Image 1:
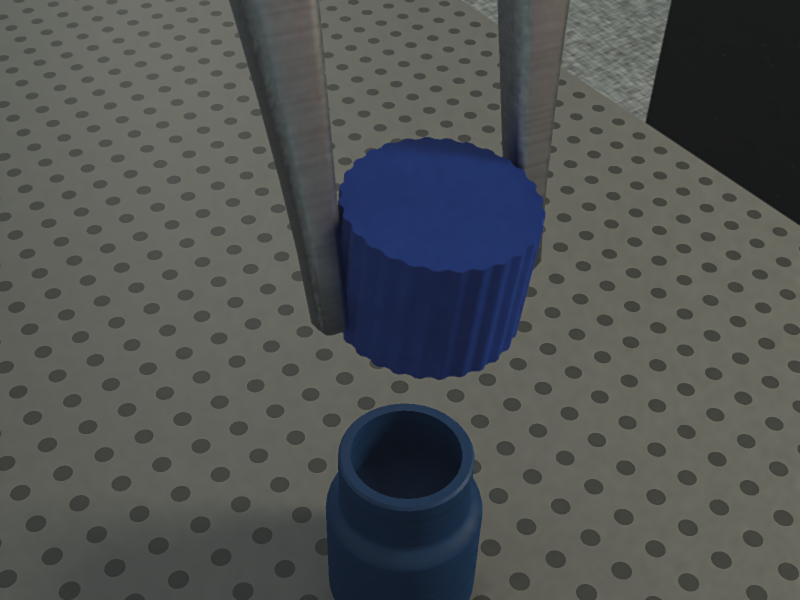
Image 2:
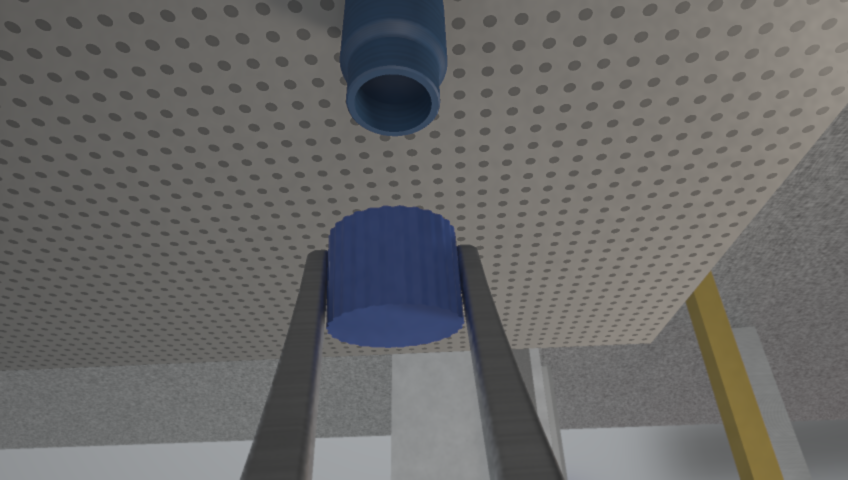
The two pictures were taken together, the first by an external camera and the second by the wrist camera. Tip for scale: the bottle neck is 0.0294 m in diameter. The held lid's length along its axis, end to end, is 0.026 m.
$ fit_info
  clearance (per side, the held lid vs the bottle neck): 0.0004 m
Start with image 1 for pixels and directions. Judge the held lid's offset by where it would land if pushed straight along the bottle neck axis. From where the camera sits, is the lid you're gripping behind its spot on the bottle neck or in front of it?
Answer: In front
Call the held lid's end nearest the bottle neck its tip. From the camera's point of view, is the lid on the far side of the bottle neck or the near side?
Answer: The near side
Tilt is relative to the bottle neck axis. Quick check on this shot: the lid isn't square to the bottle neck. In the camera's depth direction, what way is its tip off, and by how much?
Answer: Away from the camera, 2°
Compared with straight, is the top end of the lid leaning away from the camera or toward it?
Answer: Toward
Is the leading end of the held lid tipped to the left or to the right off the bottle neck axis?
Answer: Left
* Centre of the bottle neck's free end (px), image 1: (406, 453)
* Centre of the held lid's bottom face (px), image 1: (425, 307)
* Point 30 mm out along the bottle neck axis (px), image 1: (410, 355)
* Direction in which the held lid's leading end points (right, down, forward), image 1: [-0.09, 0.70, 0.71]
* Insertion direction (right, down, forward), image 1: [-0.02, 0.74, 0.68]
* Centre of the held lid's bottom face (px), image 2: (392, 238)
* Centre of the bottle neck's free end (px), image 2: (393, 104)
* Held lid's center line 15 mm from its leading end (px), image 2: (394, 289)
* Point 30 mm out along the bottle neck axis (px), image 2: (392, 180)
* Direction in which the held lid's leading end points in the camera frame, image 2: [-0.06, -0.88, 0.46]
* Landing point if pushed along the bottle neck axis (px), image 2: (394, 115)
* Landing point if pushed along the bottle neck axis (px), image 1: (417, 466)
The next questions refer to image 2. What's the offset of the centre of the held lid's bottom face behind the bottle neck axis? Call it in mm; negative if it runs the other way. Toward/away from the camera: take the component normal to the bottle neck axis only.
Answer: 4.3
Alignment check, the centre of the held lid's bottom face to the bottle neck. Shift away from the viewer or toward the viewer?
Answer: Toward
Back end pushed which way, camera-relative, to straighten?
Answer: Toward the camera.
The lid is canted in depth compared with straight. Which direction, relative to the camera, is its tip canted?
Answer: Toward the camera
